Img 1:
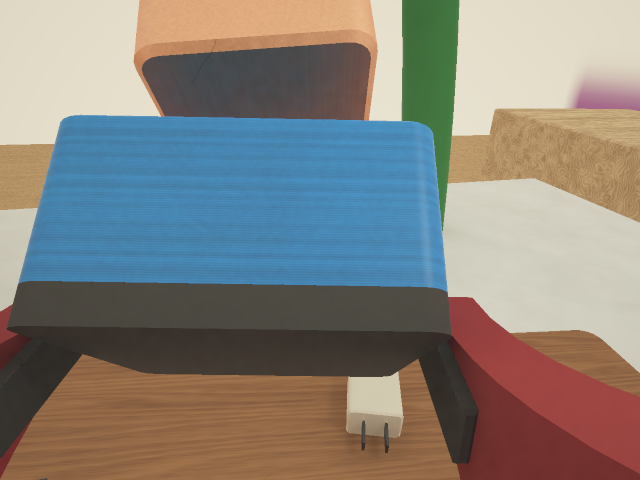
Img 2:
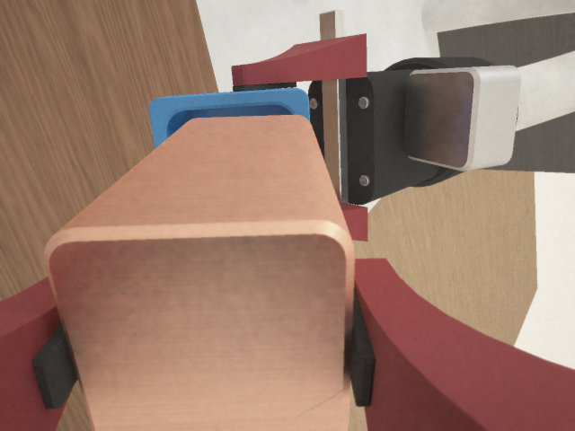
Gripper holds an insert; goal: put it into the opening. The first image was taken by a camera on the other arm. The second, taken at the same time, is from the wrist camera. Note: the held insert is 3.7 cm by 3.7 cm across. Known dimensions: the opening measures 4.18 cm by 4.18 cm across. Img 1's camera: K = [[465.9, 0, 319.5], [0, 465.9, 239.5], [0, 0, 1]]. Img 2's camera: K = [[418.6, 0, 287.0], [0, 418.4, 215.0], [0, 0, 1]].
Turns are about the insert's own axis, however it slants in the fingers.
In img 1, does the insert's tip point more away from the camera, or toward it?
Toward
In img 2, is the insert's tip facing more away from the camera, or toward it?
Away
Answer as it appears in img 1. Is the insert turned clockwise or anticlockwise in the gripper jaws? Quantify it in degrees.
Clockwise, 2°
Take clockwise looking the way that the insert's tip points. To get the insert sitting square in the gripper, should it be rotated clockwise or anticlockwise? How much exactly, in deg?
Clockwise, 2°
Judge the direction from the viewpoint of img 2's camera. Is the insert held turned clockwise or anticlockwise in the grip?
Anticlockwise
